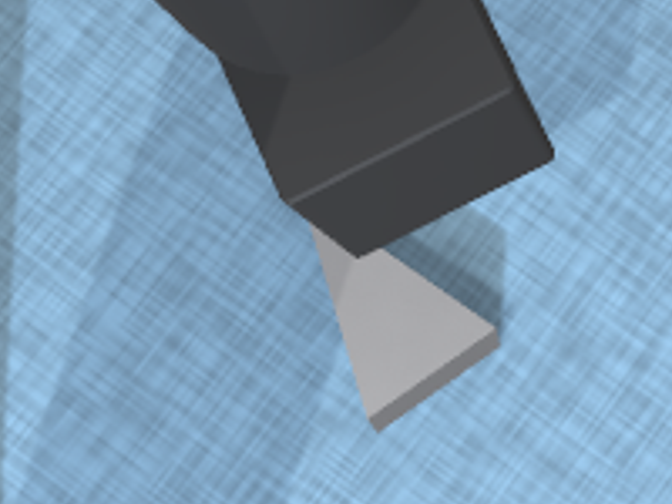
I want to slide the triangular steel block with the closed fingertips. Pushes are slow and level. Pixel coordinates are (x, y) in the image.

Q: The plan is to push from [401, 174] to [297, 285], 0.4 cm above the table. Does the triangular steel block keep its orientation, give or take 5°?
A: No.
